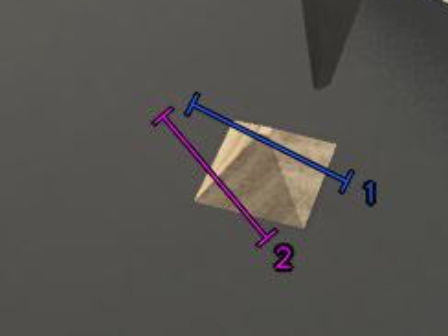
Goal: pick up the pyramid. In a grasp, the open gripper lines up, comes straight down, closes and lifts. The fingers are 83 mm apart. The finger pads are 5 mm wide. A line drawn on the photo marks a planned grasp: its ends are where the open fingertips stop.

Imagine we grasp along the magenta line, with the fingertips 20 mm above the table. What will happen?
The fingers miss it, and close on air.
